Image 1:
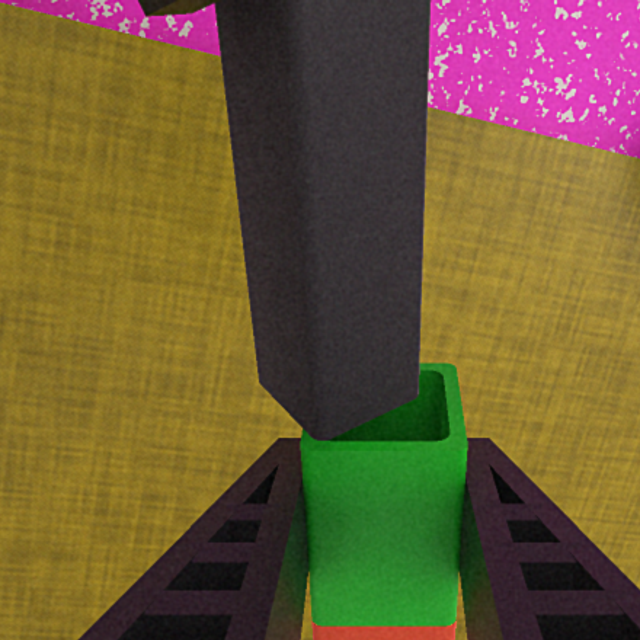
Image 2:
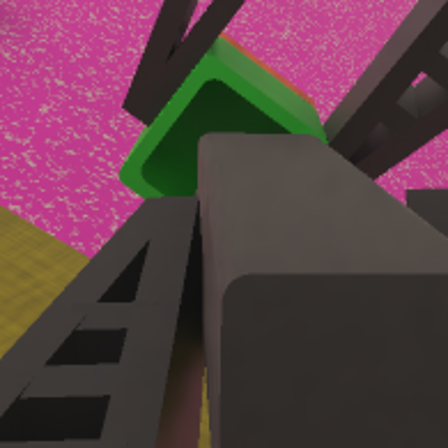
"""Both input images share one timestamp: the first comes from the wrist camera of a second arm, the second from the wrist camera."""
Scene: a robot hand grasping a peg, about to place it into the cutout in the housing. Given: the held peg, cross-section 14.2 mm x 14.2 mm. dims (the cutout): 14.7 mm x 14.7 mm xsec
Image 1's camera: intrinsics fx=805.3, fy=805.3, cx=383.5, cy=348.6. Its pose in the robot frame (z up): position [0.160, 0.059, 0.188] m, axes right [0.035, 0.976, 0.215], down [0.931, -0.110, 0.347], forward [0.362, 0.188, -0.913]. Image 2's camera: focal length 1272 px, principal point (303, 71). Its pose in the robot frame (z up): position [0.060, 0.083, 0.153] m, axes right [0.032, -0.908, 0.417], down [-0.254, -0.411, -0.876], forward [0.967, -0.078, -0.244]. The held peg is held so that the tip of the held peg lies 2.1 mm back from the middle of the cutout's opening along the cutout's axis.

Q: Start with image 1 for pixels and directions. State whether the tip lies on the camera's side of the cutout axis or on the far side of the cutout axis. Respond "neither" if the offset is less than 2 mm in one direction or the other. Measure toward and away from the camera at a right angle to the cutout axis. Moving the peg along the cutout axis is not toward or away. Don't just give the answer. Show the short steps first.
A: Tip at (337, 386), cutout at (383, 403)
Gap along the axis ≈ 2.1 mm
Pushed straight in, it lands at (338, 401)
Its miss has a component of 2.9 px away from the camera
Scale that way ≈ 4.8 px/mm
Offset = 2.9 / 4.8 = 0.6 mm
Answer: neither
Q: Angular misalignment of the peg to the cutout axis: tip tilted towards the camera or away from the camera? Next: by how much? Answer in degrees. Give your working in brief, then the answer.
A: If it were straight, the peg would be seen about 57° from end-on
It's seen about 51° from end-on
Its tail end leans 57 - 51 = 6° towards the camera, so its tip points away from the camera
Answer: 6° away
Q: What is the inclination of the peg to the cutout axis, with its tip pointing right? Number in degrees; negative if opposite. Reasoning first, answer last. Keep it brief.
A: Tip at (337, 386)
30 mm back along its center line: (326, 136)
If it were straight, that would be at (328, 127)
The difference has a component of 1.4 px left
At about 10.48 px/mm, that's 1.4 / 10.48 = 0.1 mm
Its tail end leans asin(0.1 / 30) = 0° that way
Answer: 0
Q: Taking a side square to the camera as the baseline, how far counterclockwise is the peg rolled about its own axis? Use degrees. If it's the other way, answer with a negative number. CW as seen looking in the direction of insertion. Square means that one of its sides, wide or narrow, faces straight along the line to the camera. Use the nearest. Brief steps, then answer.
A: Across its tip, its midline runs from (284, 409) to (387, 364)
Square to the camera, that would run from (276, 389) to (398, 383)
So it's rolled about 32° counterclockwise
Answer: 32
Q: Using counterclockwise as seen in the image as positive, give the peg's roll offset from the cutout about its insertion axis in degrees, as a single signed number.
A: 36
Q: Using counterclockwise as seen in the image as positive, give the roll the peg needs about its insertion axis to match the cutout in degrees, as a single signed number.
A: -36
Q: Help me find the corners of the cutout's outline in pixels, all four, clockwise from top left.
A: (325, 370), (442, 370), (451, 441), (316, 441)
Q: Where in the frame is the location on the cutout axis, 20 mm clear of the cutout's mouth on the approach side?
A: (383, 244)
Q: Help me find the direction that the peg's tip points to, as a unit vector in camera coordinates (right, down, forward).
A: [0.00, 0.81, 0.59]
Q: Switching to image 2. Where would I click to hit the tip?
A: (259, 195)
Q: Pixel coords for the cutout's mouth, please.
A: (224, 161)
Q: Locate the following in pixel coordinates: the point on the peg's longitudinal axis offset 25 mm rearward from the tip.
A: (275, 229)
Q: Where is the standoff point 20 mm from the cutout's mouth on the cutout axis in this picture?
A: (219, 197)
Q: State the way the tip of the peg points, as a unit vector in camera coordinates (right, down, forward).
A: [-0.10, -0.03, 0.99]
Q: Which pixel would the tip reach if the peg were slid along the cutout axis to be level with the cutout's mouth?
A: (258, 191)
